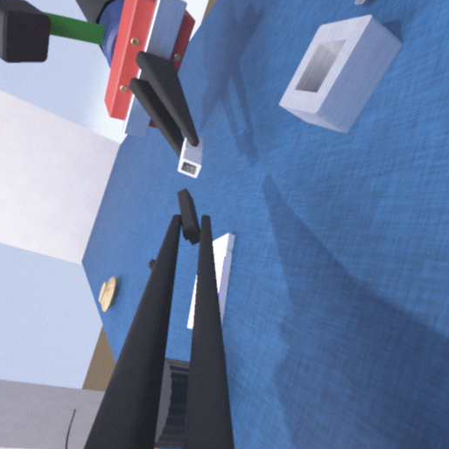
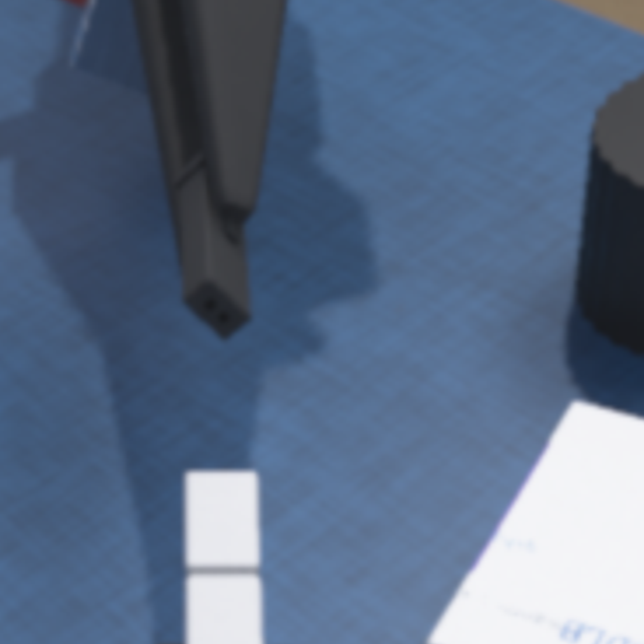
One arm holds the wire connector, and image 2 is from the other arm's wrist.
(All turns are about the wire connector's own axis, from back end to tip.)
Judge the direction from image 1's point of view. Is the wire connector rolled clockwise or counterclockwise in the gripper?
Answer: counterclockwise
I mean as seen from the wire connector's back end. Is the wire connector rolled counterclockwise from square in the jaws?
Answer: yes
